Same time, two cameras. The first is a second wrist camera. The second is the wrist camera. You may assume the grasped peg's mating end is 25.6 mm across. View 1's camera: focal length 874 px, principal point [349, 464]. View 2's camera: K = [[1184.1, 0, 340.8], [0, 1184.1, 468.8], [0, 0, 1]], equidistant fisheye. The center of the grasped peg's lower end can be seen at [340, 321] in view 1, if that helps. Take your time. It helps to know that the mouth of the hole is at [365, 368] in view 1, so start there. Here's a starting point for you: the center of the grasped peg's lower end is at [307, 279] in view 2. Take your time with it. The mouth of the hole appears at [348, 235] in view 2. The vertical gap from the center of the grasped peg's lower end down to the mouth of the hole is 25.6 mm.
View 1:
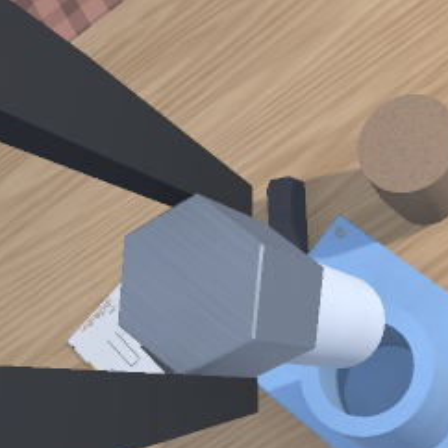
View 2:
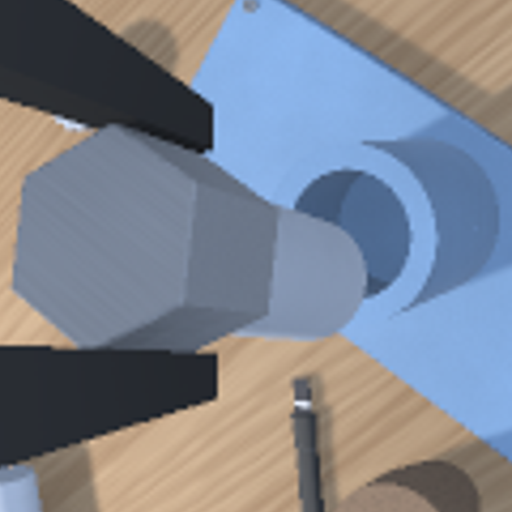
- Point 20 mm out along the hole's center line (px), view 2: [311, 244]
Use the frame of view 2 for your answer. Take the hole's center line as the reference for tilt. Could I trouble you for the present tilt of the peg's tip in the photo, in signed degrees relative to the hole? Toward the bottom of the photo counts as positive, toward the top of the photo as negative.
+11°
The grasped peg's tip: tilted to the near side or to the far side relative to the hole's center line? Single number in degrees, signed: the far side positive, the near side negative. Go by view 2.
7
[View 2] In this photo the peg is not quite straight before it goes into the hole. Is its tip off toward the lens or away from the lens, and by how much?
Away from the lens, 7°
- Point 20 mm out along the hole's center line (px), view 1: [348, 351]
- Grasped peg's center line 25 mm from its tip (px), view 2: [259, 269]
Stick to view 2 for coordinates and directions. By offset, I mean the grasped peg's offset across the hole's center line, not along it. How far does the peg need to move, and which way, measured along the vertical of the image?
7.0 mm toward the top
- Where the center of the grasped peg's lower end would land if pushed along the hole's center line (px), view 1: [363, 346]
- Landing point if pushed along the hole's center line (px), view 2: [355, 265]
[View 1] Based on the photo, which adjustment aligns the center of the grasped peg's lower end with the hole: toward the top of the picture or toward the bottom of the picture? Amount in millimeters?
7.0 mm down
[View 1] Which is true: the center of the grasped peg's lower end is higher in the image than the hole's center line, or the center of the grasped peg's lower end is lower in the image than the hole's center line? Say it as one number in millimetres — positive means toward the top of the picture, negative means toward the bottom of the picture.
7.0
